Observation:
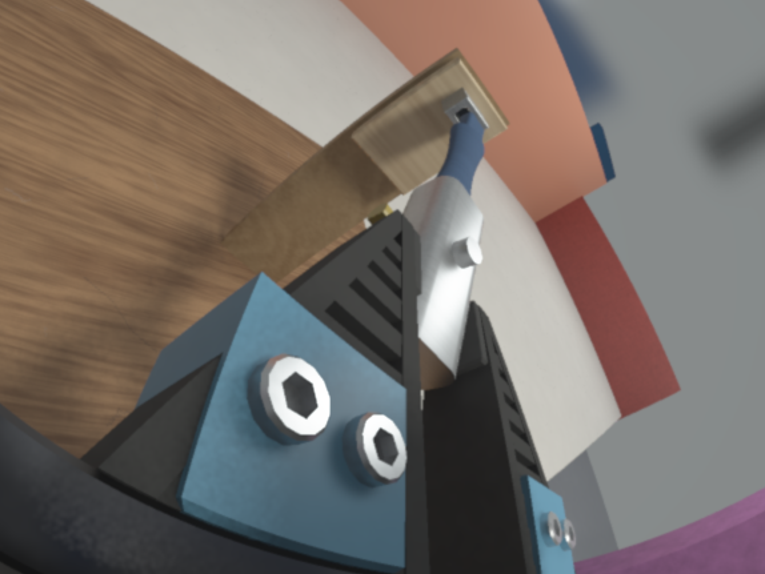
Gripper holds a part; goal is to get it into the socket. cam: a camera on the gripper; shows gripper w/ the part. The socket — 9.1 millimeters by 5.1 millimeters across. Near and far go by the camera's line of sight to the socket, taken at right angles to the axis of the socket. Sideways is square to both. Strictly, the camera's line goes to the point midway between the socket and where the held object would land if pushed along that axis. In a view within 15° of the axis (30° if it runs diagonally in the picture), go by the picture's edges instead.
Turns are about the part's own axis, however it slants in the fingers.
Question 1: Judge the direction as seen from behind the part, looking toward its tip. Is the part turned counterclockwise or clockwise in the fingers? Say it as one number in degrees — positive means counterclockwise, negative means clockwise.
0
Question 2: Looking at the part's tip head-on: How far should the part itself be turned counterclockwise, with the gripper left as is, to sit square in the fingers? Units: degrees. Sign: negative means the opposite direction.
0
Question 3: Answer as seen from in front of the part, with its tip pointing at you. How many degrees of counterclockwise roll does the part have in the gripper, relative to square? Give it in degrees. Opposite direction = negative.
0
